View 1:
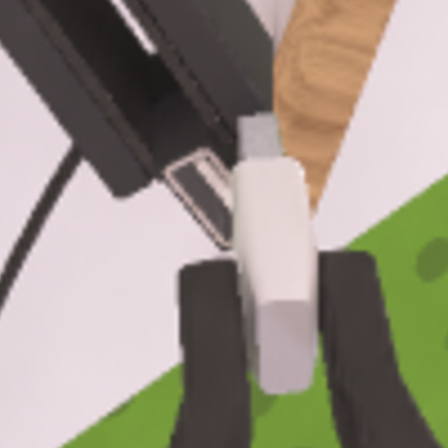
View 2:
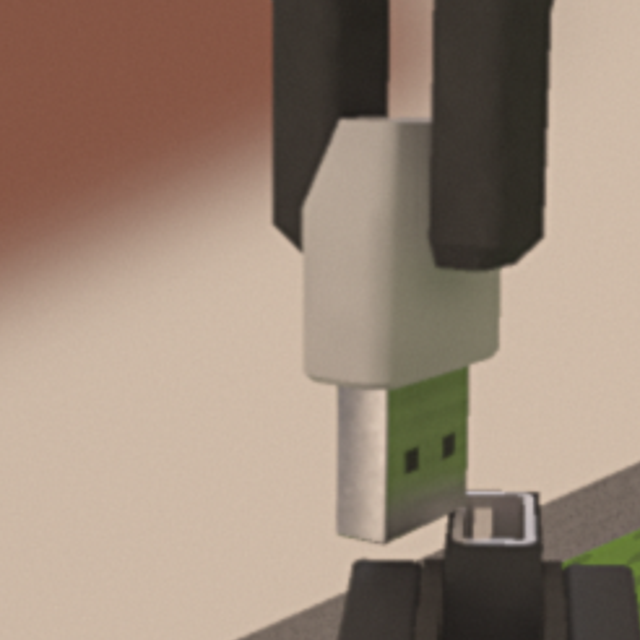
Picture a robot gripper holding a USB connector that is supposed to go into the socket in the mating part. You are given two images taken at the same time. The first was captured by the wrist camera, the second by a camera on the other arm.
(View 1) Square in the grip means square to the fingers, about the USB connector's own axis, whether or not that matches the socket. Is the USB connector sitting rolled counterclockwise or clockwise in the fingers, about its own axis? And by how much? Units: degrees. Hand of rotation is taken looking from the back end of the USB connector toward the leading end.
0°
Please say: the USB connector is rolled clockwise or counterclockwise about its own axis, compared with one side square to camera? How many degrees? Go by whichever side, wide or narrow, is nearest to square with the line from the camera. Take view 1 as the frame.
5° clockwise
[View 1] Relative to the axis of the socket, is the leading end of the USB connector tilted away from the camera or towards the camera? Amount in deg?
0°
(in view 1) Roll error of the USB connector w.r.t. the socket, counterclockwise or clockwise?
Clockwise
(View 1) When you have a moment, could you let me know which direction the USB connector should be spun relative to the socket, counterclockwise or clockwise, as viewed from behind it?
Counterclockwise
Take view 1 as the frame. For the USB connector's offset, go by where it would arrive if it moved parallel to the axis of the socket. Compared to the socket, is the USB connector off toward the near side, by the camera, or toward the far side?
Toward the near side, 5.1 mm.
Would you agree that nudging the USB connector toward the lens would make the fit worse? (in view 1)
Yes
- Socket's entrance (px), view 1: [216, 198]
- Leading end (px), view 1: [258, 158]
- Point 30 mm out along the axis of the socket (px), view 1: [234, 388]
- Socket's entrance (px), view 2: [494, 516]
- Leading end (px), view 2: [403, 521]
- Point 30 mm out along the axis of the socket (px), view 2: [505, 127]
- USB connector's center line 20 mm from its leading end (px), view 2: [407, 260]
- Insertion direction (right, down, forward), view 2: [-0.03, 0.98, 0.20]
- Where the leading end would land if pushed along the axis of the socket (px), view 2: [403, 523]
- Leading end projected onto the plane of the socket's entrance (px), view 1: [258, 157]
